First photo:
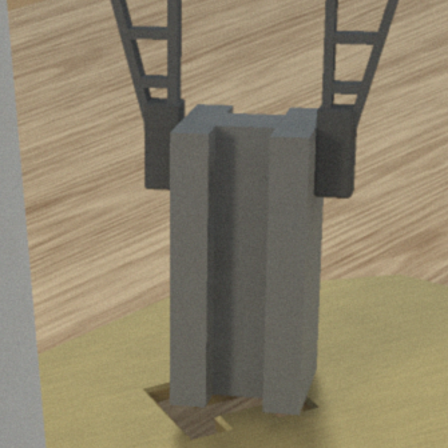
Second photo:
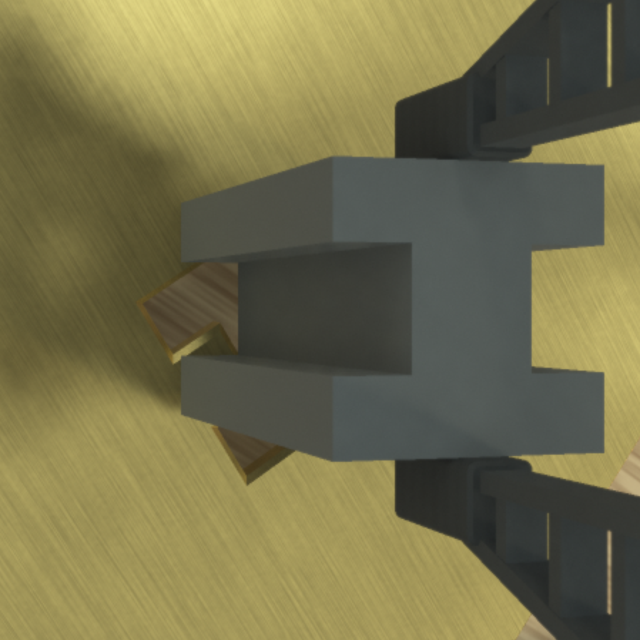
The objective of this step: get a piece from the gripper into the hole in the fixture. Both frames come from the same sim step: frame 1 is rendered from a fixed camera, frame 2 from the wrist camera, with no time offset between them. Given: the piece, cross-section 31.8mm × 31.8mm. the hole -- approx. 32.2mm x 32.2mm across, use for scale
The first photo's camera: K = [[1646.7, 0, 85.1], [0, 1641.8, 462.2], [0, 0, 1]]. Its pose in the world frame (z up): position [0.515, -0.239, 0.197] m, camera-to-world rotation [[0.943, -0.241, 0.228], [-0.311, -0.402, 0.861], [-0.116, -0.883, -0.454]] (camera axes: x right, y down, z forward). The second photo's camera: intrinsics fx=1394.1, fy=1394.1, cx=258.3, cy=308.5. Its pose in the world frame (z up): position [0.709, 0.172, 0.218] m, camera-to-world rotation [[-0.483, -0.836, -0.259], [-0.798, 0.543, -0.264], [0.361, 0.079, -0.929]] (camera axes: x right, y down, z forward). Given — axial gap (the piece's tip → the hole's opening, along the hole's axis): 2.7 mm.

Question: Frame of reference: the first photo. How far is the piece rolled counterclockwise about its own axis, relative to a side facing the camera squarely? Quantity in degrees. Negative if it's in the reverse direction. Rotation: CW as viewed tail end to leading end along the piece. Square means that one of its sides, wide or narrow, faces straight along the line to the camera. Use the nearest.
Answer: -9
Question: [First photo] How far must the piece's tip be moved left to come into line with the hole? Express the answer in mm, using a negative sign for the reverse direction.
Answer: 4
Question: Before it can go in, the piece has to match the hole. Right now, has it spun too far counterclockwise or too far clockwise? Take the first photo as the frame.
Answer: clockwise
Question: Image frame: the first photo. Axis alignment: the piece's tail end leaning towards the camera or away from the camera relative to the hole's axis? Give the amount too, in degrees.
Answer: 3° away
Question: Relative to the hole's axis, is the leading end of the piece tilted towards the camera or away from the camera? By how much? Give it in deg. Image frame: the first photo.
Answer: 3° towards
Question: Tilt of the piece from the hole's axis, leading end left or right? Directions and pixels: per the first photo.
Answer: Left
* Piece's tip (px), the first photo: x=245, y=386
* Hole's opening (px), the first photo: x=228, y=397
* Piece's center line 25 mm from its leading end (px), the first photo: x=247, y=291
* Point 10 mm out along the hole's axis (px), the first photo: x=225, y=361
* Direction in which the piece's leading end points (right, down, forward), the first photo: [0.02, 0.91, 0.41]
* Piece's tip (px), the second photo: x=282, y=308
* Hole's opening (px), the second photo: x=281, y=334
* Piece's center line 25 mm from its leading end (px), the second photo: x=337, y=308
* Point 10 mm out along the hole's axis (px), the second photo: x=306, y=341
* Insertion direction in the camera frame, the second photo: [-0.36, -0.08, 0.93]
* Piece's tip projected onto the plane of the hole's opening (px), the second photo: x=275, y=307
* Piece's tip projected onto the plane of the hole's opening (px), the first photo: x=245, y=396
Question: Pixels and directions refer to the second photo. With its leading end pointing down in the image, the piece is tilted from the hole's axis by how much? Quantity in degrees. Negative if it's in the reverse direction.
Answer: 3
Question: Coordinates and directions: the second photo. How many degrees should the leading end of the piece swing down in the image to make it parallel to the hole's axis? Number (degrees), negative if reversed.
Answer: -3
